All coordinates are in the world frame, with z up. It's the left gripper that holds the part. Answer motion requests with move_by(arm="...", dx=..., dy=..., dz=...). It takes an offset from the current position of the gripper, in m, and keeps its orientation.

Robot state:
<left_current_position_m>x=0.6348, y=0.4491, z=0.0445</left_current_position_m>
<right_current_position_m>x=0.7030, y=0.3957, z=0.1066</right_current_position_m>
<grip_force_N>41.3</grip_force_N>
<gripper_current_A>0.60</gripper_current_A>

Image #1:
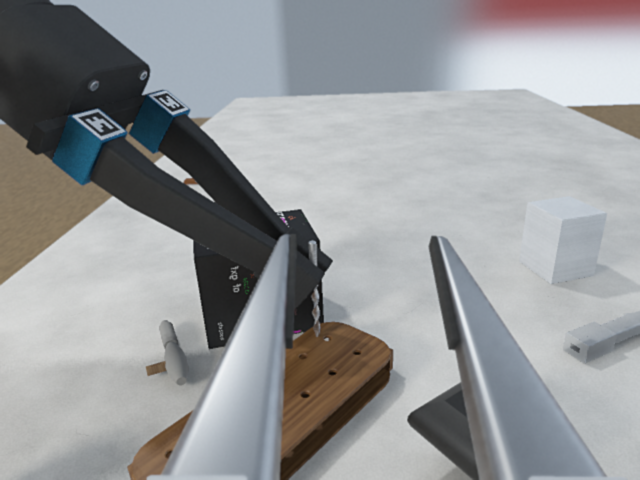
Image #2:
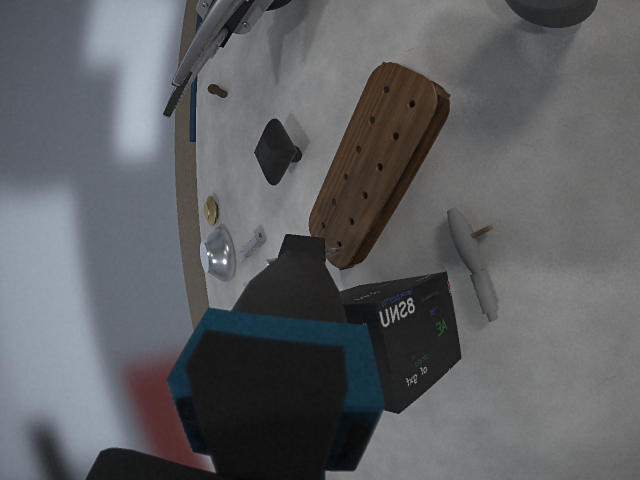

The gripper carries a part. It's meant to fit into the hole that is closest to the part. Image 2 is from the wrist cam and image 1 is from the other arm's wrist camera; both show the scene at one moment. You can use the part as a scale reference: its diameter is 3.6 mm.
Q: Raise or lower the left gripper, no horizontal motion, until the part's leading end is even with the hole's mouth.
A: move_by(arm="left", dx=0.0000, dy=0.0000, dz=-0.0007)
